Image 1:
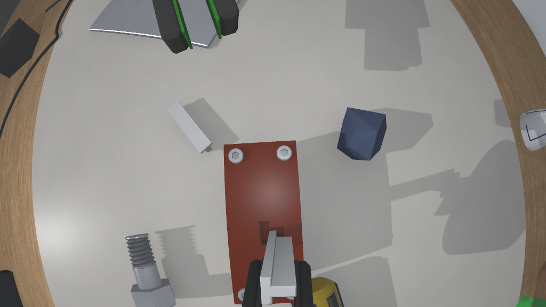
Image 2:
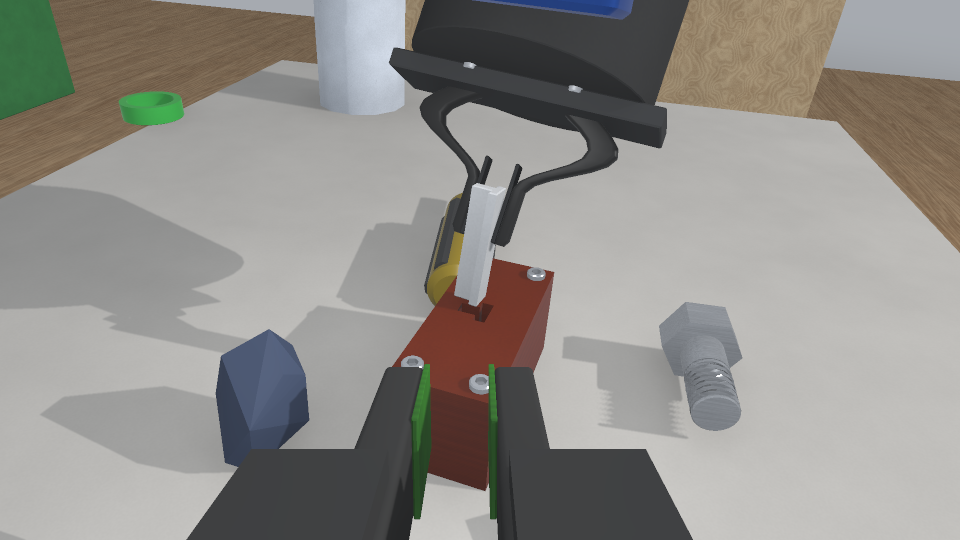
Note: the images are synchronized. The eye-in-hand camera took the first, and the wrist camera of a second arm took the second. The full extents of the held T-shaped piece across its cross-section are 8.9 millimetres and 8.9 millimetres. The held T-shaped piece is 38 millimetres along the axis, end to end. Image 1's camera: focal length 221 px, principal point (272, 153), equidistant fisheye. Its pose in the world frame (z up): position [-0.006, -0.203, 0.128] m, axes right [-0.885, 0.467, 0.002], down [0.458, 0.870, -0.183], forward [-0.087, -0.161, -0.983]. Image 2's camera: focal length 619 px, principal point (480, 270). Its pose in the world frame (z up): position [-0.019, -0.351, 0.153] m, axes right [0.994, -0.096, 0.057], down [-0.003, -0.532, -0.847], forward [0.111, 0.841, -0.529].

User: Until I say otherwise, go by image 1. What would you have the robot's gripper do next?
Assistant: Swing the held T-shaped piece's tail end 3° right and 9° up in the image, pivoting on its leading end. Roll it 2° counterclockwise, as seen from its tail end. Move the held T-shaped piece 3.5 mm left and 3.0 mm up in the image. Then push it straight in.
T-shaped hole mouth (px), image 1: (272, 232)
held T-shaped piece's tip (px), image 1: (280, 240)
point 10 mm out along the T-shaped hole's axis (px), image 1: (272, 237)
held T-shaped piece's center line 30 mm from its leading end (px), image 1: (279, 276)
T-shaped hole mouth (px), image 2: (474, 310)
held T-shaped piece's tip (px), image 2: (468, 298)
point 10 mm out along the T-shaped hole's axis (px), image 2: (476, 284)
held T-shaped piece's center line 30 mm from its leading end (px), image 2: (483, 212)
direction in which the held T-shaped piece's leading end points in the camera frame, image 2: [-0.16, 0.90, 0.41]
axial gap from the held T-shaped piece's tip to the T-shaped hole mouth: 1.9 mm
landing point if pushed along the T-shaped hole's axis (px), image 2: (468, 302)
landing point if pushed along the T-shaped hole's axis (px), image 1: (280, 239)
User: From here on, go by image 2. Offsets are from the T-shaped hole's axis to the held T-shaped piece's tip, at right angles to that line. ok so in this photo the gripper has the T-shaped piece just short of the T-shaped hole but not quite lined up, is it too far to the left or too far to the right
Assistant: too far to the left
